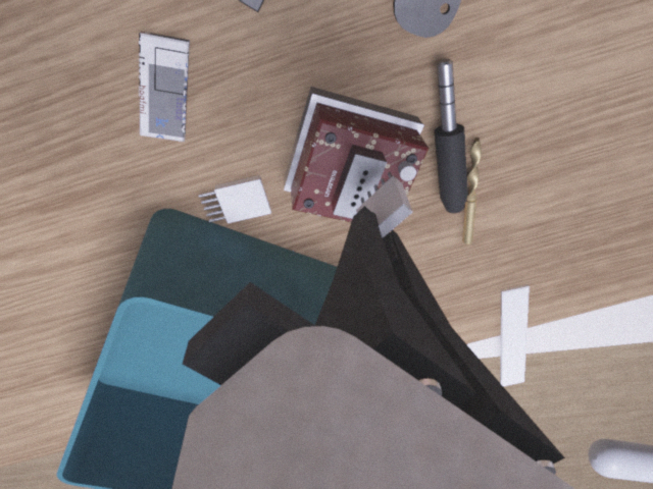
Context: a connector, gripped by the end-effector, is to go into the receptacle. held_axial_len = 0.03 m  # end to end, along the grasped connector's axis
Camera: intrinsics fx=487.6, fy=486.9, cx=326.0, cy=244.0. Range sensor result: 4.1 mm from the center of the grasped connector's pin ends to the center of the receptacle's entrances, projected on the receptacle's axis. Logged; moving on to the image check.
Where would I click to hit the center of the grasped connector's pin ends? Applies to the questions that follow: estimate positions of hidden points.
(375, 186)
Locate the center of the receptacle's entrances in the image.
(359, 189)
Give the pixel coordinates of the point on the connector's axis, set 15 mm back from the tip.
(381, 205)
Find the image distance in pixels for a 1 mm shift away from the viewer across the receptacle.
2.2
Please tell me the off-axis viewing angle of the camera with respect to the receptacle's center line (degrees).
30.6
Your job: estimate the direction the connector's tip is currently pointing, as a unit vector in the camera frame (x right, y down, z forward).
[-0.04, -0.54, 0.84]
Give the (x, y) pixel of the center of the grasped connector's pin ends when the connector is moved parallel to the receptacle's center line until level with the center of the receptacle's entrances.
(373, 181)
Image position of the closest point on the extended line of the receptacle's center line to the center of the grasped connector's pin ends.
(361, 194)
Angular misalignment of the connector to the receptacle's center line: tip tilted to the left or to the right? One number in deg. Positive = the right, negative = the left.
2.2
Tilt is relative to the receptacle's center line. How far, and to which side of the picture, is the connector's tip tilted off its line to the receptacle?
2.2° to the right
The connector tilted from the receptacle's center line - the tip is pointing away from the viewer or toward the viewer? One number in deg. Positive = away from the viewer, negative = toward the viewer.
3.6
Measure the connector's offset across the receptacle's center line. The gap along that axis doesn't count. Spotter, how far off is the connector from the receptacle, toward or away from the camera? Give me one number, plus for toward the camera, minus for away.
+1.3 mm
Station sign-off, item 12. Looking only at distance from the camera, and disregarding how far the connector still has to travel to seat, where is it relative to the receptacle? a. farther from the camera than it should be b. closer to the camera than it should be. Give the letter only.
b
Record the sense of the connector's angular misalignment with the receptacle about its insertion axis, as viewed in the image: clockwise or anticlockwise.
clockwise
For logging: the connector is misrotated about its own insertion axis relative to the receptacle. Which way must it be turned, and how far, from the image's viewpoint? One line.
counterclockwise 26.0 degrees
